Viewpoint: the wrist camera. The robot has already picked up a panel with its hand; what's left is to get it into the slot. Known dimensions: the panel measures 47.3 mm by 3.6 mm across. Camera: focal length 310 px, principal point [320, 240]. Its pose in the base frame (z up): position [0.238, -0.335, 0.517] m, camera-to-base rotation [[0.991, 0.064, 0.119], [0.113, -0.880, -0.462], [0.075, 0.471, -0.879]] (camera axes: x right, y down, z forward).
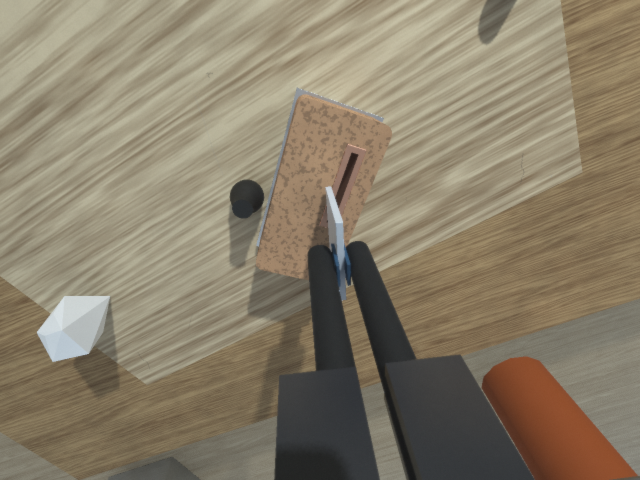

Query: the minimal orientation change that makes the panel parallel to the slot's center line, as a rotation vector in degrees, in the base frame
[0, 0, 0]
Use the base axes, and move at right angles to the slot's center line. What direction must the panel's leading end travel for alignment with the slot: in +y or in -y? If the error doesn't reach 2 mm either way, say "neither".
+y
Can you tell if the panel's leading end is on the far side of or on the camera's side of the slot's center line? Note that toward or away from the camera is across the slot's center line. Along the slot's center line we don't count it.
far side
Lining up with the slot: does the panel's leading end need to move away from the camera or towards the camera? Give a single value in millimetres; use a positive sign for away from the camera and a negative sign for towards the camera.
-17
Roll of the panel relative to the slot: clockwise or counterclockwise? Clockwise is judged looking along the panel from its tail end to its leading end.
counterclockwise
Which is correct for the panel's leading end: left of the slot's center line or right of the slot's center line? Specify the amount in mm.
left, 13 mm
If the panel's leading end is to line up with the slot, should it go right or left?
right
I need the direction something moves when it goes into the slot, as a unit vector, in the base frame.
[0.00, 0.00, -1.00]
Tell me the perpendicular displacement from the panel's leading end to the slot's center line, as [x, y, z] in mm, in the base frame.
[4.8, 21.0, 0.0]
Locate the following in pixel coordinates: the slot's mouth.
[341, 190]
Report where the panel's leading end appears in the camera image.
[330, 220]
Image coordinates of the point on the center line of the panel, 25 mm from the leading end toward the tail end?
[334, 238]
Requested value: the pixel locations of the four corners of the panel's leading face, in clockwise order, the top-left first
[325, 186], [331, 186], [334, 251], [329, 251]
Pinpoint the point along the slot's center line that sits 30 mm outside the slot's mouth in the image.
[349, 207]
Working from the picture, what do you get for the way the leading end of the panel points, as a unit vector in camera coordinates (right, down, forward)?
[-0.08, -0.47, 0.88]
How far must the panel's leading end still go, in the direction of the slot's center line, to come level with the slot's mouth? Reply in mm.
2 mm
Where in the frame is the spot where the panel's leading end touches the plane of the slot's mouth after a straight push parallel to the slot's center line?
[330, 219]
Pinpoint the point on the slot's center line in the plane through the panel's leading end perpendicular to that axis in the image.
[342, 191]
